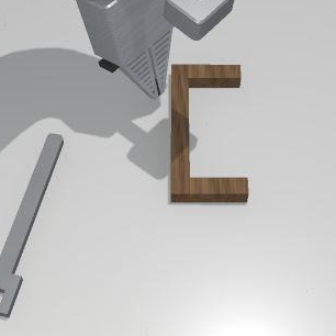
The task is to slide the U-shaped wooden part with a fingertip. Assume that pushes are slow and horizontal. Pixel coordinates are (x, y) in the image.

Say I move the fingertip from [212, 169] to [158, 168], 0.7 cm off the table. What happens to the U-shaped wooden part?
It slides, and turns clockwise by about 20° (seen from above).
